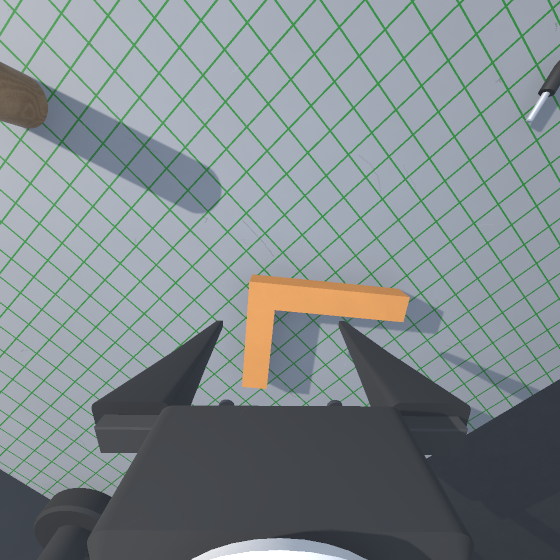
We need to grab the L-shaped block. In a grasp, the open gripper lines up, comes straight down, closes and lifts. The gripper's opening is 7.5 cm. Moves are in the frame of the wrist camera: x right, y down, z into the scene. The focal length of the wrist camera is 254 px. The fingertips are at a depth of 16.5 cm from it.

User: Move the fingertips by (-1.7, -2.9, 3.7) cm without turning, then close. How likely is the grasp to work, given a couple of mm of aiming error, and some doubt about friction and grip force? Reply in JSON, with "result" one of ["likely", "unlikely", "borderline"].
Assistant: {"result": "unlikely"}

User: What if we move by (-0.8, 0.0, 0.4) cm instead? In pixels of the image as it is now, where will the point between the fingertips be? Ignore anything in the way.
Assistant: (268, 322)

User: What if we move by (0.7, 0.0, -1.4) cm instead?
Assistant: (291, 327)
